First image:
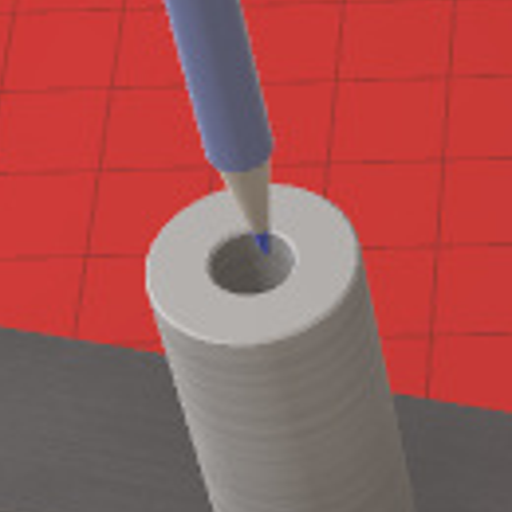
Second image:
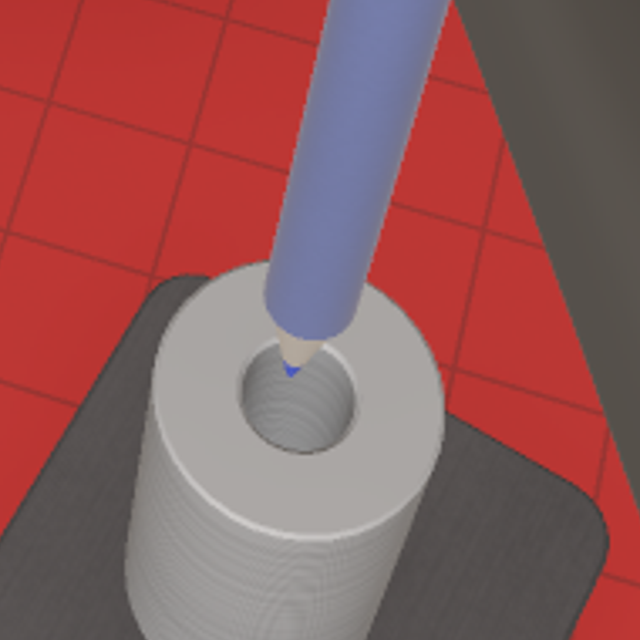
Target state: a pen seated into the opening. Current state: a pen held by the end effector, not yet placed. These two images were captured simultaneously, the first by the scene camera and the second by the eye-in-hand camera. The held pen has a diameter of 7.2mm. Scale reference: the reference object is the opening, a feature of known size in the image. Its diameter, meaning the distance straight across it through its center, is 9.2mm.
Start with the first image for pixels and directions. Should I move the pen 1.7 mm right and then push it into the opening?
No. That move goes the wrong way. Shift the pen 1.7 mm left. Then guide it straight in.
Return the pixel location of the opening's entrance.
[252, 260]
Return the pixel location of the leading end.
[266, 252]
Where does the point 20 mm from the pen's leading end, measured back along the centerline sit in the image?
[232, 118]
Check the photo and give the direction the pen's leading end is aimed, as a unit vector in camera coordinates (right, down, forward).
[0.06, 0.51, 0.86]
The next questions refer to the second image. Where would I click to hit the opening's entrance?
[298, 393]
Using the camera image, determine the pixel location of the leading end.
[290, 372]
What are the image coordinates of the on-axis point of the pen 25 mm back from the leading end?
[323, 247]
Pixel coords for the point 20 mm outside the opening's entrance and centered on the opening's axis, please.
[325, 295]
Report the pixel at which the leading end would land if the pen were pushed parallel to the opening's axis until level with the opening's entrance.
[290, 373]
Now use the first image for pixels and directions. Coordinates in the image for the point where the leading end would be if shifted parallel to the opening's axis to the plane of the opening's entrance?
[266, 253]
